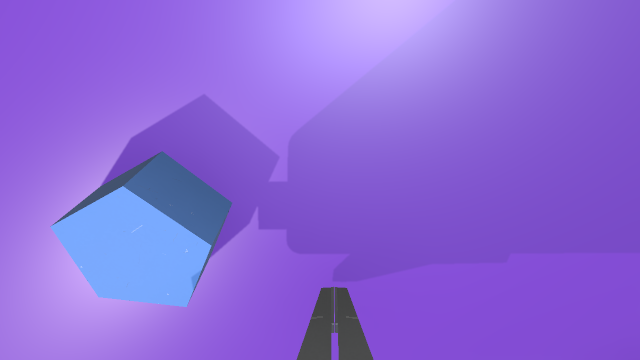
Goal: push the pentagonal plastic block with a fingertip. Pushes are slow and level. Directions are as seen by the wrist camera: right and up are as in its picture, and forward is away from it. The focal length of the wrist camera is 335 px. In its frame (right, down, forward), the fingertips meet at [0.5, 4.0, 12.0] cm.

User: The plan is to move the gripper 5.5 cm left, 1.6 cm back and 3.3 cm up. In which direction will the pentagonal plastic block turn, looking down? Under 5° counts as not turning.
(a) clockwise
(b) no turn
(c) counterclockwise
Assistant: c

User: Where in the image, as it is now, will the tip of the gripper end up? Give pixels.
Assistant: [160, 202]

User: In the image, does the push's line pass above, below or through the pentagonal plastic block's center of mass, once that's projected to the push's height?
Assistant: Above it
